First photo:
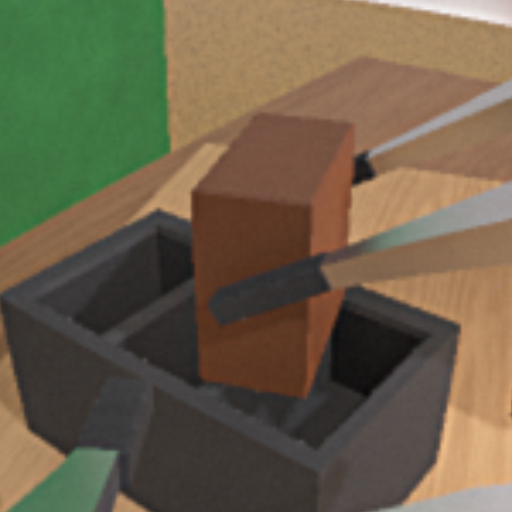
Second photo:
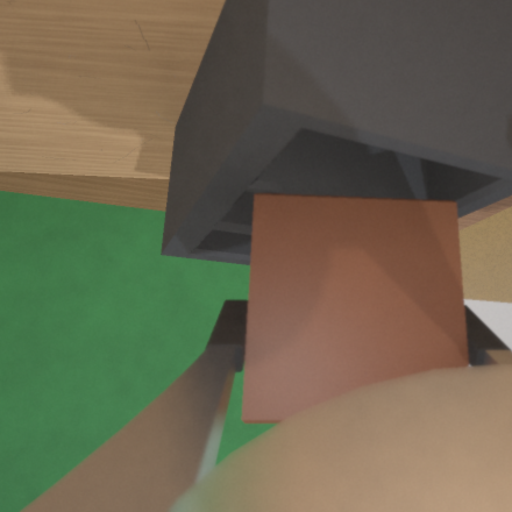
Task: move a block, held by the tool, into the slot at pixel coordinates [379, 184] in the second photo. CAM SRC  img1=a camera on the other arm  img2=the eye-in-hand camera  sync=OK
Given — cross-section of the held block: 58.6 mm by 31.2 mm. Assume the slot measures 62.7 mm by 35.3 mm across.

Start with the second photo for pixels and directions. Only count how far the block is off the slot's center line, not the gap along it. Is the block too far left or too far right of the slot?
left
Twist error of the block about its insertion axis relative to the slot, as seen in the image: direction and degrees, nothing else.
counterclockwise 22°
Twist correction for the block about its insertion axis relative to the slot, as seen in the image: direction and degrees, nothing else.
clockwise 22°
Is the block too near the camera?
No
